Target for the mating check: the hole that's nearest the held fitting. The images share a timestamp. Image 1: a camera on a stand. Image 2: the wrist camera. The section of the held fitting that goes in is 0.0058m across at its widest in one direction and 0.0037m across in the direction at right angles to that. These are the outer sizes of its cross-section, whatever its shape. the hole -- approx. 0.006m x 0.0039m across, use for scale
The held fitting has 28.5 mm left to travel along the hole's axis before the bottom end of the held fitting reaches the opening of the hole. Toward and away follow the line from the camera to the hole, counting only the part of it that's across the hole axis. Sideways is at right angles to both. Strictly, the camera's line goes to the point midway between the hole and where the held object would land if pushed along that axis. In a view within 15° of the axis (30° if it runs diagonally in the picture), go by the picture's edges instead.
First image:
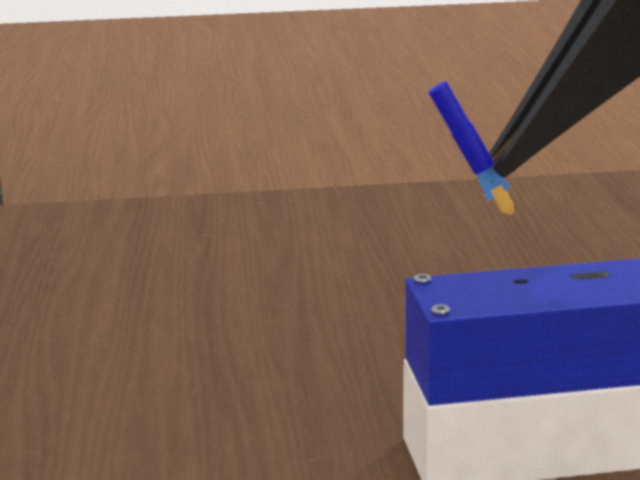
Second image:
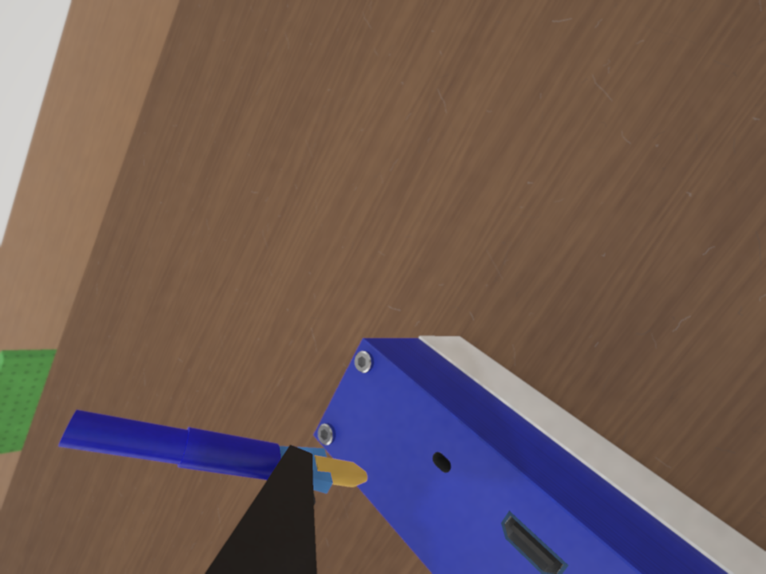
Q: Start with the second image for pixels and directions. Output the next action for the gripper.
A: Tilt the held fitting's tail end 26° toward the bottom of the picture and 14° to the near side, pivoting on its tip. Move the held fitting 4.3 mm toward the bottom of the picture and 2.4 mm to the near side. Then push it straight in.
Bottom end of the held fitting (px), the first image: [510, 213]
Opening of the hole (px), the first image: [520, 281]
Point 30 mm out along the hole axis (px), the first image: [523, 208]
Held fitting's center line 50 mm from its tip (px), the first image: [448, 106]
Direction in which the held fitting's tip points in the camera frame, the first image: [0.51, 0.77, 0.38]
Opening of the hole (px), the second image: [441, 462]
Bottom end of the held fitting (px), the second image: [365, 476]
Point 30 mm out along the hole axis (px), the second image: [376, 494]
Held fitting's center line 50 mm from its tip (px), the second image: [123, 436]
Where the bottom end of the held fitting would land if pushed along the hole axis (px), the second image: [428, 449]
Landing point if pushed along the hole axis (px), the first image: [508, 282]
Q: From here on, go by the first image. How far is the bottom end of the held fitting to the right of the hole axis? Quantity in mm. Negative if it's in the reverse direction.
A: -4.7
